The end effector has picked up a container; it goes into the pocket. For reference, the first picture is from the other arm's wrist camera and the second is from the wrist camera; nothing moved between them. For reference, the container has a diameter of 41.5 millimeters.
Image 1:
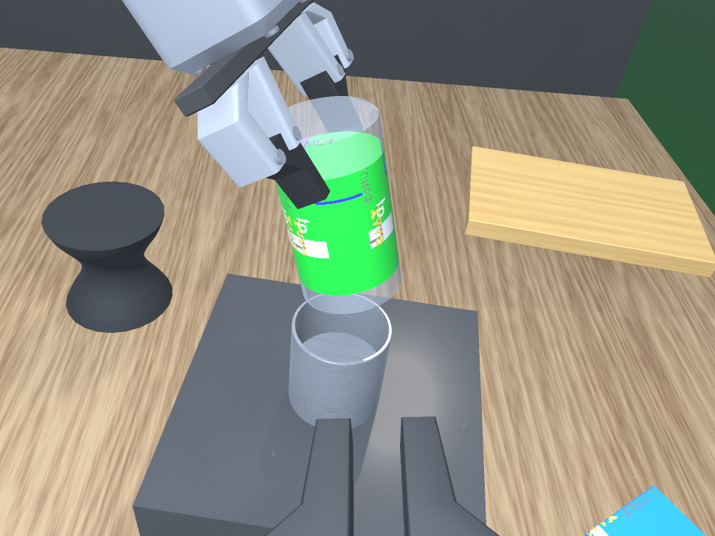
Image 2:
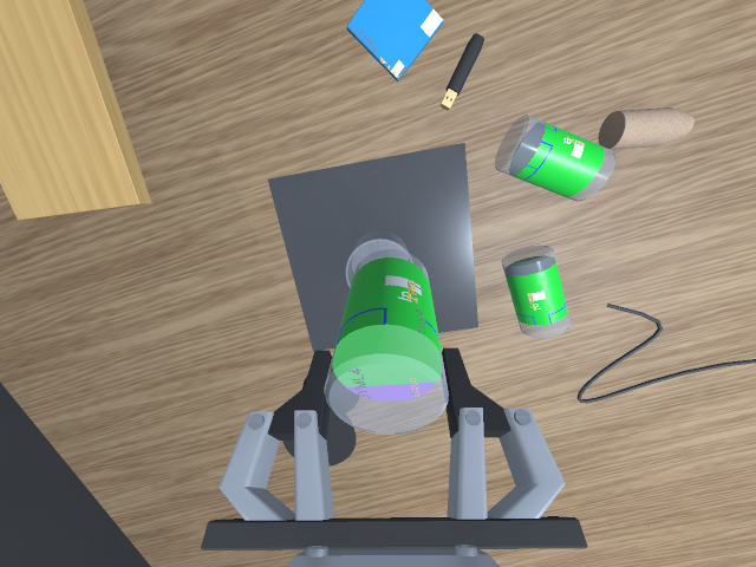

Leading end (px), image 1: [352, 286]
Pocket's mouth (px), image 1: [342, 325]
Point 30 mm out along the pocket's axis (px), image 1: [348, 276]
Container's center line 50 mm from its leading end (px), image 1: [332, 180]
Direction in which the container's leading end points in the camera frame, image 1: [0.15, 0.82, 0.55]
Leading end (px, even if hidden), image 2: [390, 281]
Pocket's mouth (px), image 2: [380, 273]
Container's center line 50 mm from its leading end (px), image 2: [387, 346]
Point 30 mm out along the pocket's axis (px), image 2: [379, 287]
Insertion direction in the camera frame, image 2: [0.01, -0.29, 0.96]
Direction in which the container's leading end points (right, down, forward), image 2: [0.06, -0.53, 0.84]
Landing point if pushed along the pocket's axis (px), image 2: [389, 268]
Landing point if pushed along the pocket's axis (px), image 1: [346, 336]
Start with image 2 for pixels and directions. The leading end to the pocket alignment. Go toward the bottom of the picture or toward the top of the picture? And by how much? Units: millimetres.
Down, 3.7 mm
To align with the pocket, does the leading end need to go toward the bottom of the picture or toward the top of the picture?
Down
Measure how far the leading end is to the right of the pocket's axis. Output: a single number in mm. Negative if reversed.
6.0
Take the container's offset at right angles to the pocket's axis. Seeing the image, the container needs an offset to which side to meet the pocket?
The left
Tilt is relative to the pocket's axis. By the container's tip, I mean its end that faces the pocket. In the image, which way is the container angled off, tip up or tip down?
Tip up
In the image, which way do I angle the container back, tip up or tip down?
Tip down
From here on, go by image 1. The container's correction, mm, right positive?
-2.4 mm
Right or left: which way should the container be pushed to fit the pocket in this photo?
It should be pushed to the left.
